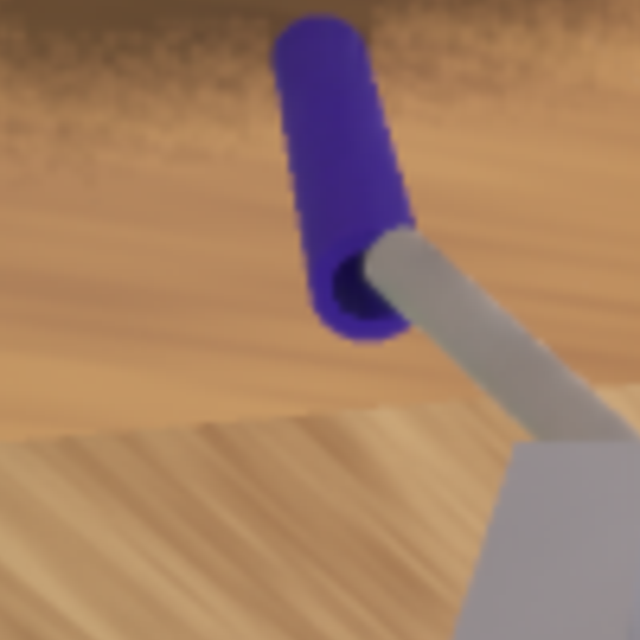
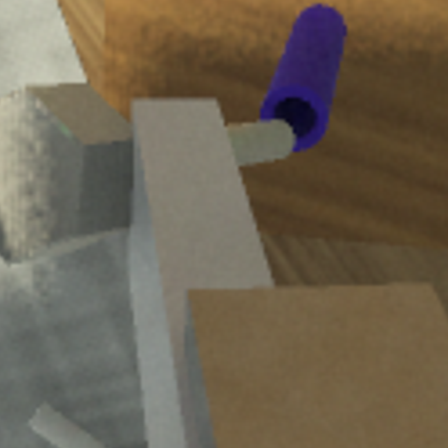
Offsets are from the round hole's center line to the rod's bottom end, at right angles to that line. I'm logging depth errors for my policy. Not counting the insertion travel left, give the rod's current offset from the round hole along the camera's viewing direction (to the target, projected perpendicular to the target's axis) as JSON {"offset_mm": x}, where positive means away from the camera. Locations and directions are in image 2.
{"offset_mm": 4}
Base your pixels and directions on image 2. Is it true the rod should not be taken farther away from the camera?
Yes
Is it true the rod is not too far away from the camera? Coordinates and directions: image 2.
No
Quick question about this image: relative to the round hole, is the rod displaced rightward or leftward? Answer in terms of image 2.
It's displaced leftward.
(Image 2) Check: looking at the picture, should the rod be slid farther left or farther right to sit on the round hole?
Farther right
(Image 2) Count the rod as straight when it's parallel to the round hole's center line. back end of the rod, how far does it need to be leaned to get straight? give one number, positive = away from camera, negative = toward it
+4°
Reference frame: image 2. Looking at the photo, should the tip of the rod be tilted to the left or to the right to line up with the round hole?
To the left.
